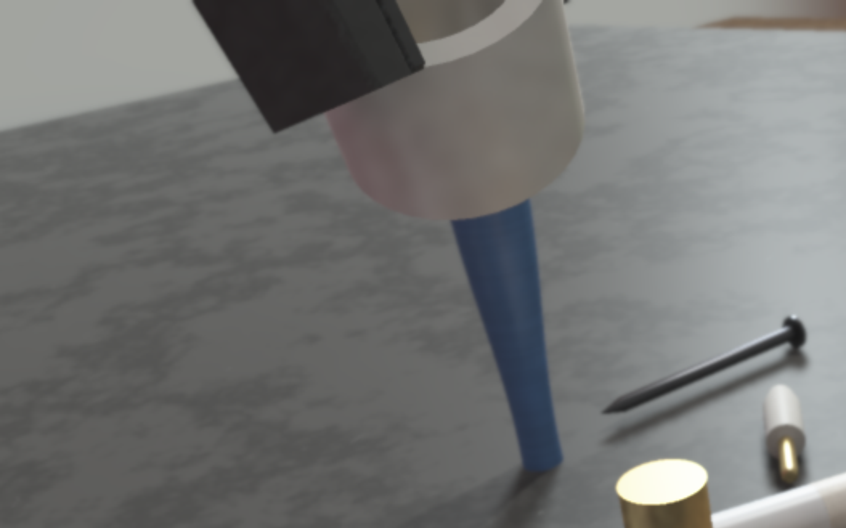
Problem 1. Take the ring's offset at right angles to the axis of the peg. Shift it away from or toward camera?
Toward
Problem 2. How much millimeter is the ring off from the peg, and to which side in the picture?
15.8 mm to the left
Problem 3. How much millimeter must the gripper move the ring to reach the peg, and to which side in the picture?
15.8 mm to the right
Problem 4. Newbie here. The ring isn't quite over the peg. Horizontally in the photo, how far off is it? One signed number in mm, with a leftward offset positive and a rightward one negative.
+15.8 mm
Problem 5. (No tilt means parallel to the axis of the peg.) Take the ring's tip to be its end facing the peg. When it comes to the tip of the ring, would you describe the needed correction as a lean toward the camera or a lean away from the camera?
Toward
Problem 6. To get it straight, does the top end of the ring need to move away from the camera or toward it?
Away
